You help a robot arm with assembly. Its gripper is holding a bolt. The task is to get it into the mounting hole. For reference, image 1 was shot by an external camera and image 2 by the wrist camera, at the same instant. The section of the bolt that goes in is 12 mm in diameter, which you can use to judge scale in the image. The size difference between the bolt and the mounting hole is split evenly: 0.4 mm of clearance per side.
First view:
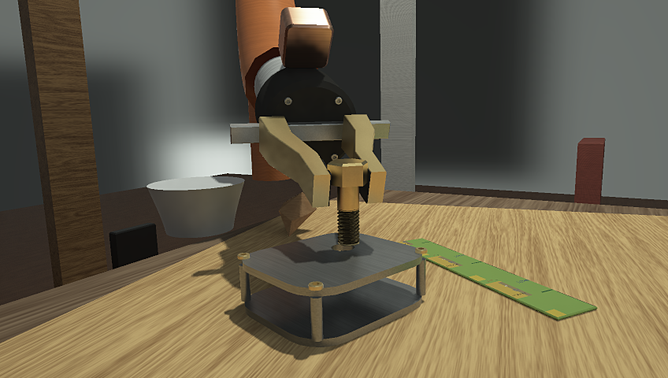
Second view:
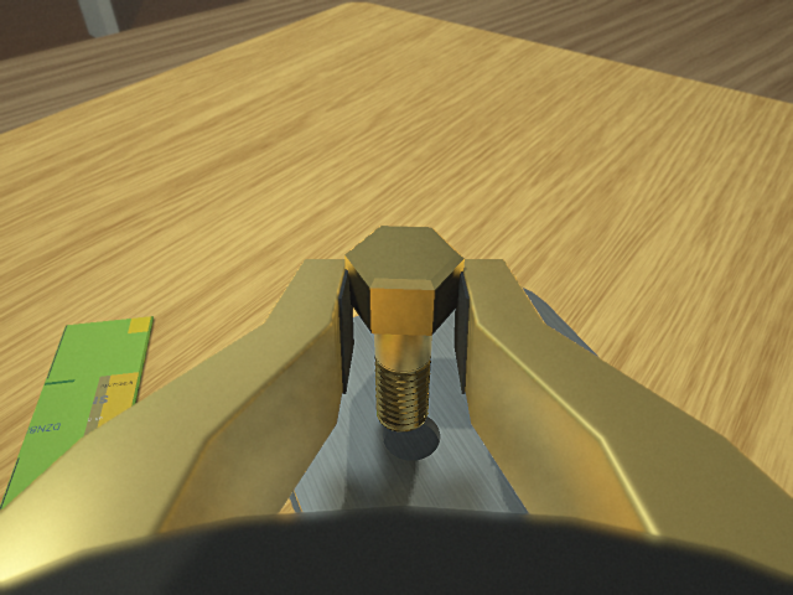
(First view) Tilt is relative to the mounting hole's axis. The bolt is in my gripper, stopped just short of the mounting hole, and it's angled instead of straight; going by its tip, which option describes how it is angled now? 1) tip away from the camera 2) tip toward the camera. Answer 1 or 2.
1
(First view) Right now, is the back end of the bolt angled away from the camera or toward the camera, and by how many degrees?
Toward the camera, 3 degrees
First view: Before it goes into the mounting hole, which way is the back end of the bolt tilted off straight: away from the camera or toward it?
The back end is tilted 3° toward the camera.
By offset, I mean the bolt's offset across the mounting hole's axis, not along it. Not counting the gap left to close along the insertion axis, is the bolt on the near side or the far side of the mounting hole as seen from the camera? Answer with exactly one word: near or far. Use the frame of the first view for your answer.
near
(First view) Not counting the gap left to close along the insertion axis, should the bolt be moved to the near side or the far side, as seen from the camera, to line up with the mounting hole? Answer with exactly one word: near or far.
far
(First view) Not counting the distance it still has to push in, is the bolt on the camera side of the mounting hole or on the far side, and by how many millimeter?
On the camera side, 3.1 mm.
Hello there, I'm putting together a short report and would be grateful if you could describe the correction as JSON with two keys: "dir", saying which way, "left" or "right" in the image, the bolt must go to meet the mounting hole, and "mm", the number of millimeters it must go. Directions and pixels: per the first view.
{"dir": "left", "mm": 3.2}
